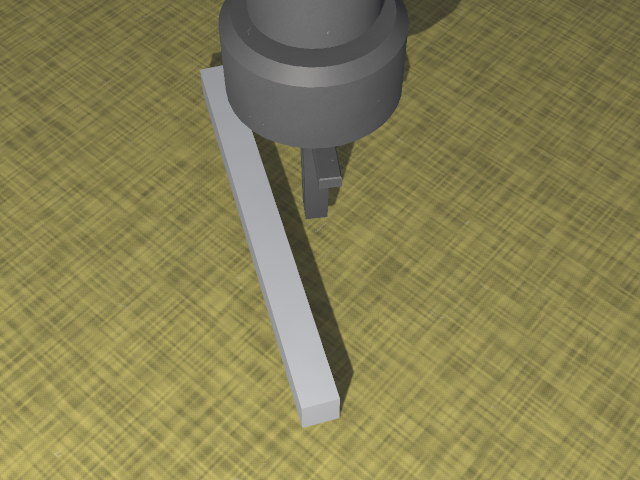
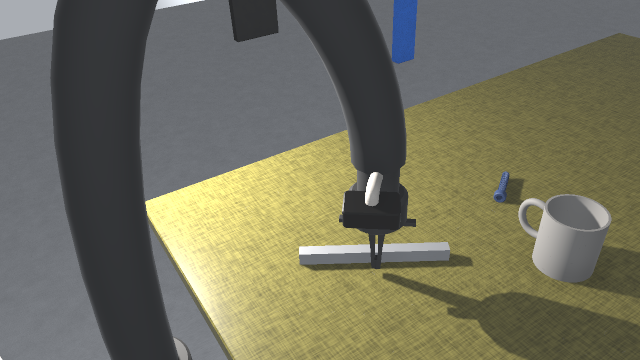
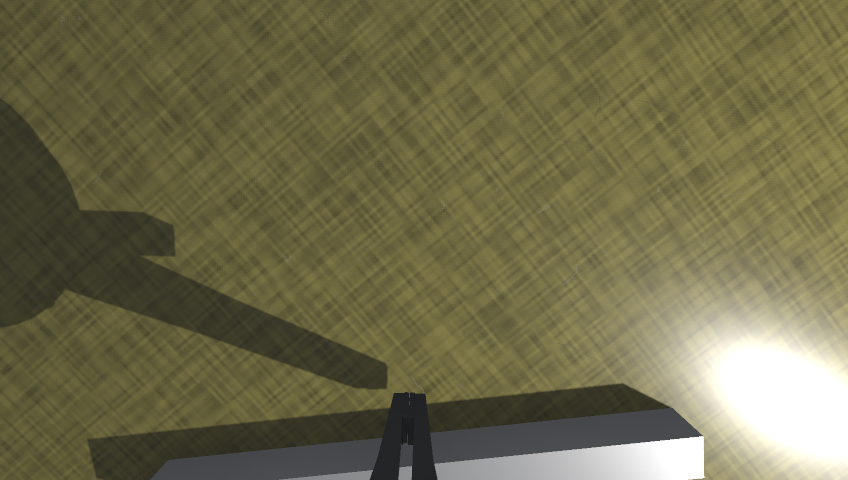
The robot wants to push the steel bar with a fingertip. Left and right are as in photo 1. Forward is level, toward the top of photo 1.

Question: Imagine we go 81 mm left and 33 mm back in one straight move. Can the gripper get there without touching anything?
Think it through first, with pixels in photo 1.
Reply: Path of the gripper's tip: (315, 209) to (139, 265)
Height above the table: 10 mm to 10 mm
After 13 mm, a finger hits the steel bar at (279, 218).
Answer: No.
